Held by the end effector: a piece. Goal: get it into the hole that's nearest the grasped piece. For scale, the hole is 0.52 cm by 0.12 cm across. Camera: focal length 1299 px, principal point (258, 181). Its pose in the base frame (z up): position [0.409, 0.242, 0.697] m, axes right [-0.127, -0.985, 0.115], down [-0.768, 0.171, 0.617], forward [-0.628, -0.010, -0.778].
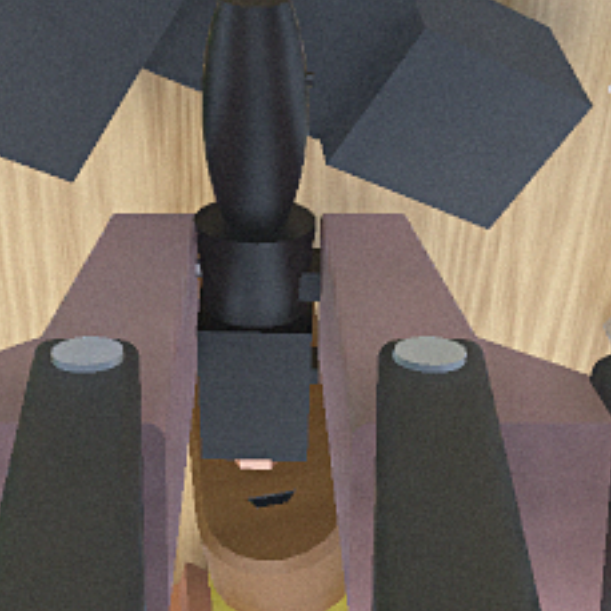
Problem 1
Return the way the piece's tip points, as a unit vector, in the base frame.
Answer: [-0.99, 0.13, -0.01]
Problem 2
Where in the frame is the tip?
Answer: (255, 465)
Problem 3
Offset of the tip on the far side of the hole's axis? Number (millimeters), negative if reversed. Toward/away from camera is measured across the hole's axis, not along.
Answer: -3.2
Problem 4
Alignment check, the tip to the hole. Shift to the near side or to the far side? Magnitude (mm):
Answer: 3.2 mm to the far side
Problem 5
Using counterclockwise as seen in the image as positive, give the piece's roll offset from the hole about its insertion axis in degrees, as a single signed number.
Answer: -8.8
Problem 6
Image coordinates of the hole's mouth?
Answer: (271, 499)
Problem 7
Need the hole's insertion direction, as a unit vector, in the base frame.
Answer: [-1.00, 0.00, 0.00]
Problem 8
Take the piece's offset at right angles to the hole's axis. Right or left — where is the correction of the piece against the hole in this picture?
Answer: Right
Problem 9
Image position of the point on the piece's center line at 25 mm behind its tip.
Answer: (255, 296)
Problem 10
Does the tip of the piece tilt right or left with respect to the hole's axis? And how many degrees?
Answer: 7.2 degrees left
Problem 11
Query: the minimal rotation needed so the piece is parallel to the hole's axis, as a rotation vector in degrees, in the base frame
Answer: [0, 1, 7]
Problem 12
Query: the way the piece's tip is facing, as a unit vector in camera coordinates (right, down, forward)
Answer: [0.00, 0.77, 0.63]
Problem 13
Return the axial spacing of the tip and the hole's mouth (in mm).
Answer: 10.5
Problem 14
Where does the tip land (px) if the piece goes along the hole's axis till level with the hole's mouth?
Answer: (267, 524)
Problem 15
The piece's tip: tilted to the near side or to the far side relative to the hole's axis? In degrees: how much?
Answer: 1.2 degrees to the far side
